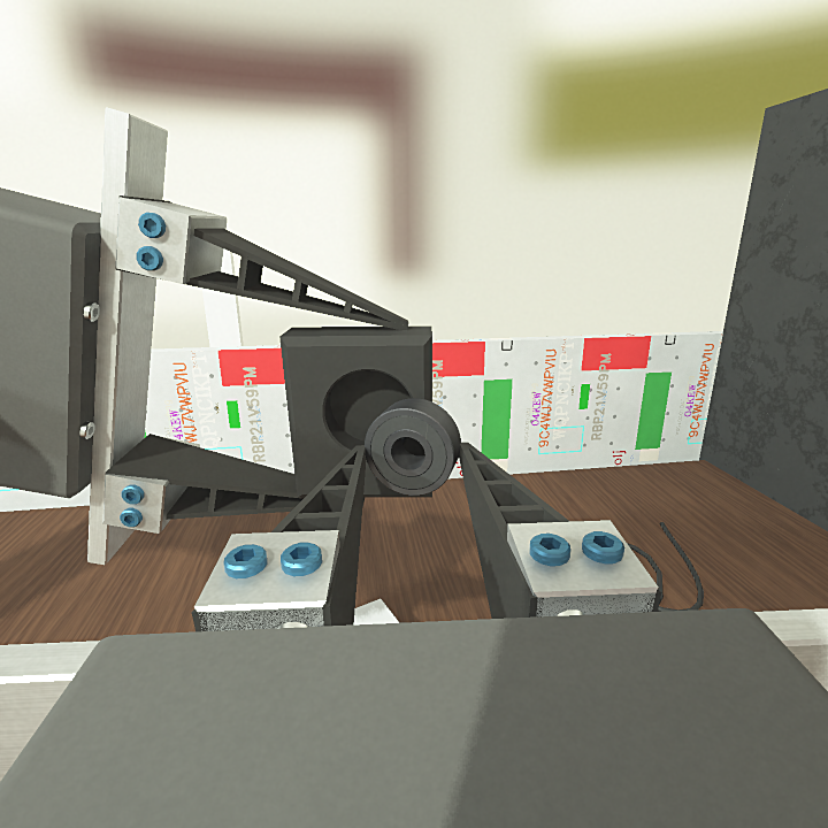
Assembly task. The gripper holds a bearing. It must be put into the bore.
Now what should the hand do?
Swing the bearing's rear end 15 degrees right, pivoting on its leading end. Move the bearing 15.1 mm left and 4.2 mm toward the camera. Then push it straight in.
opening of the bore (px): (369, 414)
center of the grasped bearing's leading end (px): (417, 440)
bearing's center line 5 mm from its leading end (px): (412, 447)
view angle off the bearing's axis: 27 degrees
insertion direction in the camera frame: [0.02, -0.35, 0.94]
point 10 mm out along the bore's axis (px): (365, 427)
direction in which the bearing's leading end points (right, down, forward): [0.27, -0.31, 0.91]
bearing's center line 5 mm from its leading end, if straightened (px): (417, 447)
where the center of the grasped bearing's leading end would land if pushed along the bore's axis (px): (417, 435)
